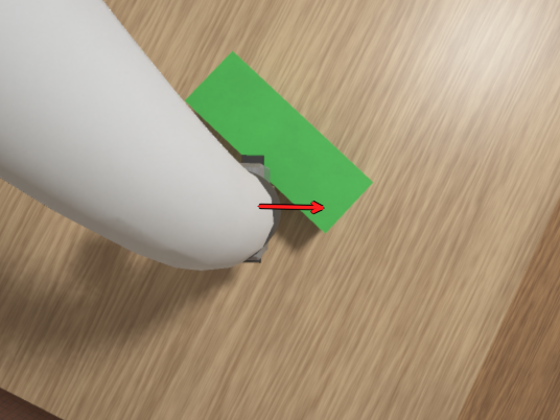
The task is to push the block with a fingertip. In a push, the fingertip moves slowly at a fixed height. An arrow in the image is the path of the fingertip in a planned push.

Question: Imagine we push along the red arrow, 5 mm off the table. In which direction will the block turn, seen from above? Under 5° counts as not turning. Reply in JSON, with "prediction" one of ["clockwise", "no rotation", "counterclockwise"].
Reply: {"prediction": "counterclockwise"}
